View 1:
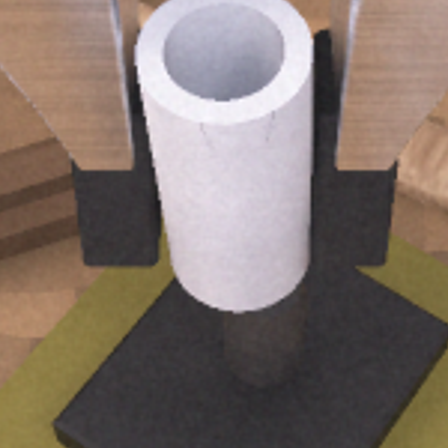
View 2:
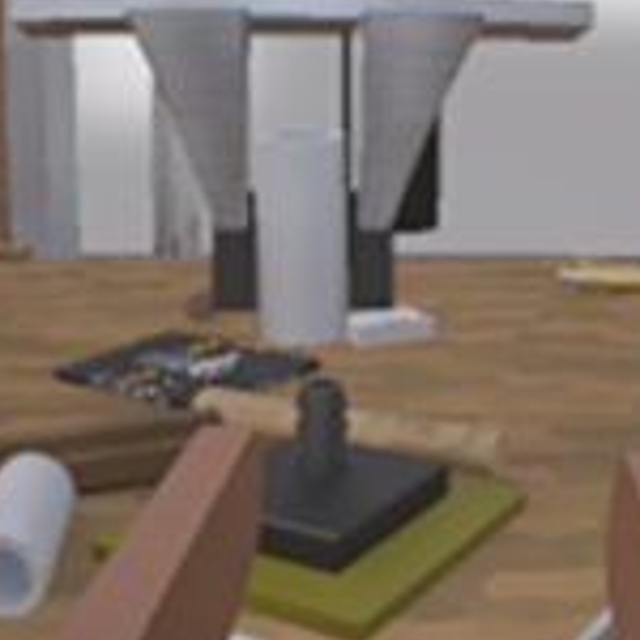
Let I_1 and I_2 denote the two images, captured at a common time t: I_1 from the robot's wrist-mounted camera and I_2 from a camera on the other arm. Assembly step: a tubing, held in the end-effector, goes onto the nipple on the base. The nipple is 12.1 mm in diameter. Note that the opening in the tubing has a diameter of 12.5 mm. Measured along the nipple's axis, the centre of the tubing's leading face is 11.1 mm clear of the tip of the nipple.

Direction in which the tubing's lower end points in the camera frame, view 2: [0.01, 0.95, 0.31]
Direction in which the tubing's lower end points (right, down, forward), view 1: [0.04, 0.53, 0.85]
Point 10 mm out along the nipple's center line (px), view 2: (321, 338)
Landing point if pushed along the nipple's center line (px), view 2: (305, 385)
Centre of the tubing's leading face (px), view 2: (305, 334)
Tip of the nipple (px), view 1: (266, 287)

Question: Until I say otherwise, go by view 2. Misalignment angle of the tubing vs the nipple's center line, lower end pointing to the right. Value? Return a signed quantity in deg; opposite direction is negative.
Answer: +2
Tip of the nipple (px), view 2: (321, 384)

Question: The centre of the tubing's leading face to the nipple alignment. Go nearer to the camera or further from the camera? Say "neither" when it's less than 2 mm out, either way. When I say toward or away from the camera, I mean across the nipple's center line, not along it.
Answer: neither

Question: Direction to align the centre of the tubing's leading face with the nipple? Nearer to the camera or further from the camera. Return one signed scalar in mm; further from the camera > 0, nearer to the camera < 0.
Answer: +0.6
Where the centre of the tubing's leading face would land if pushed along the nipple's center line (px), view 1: (240, 290)
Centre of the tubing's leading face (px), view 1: (240, 249)
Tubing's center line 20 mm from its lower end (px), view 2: (301, 240)

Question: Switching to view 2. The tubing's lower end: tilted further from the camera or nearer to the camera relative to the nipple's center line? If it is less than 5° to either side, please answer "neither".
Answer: neither
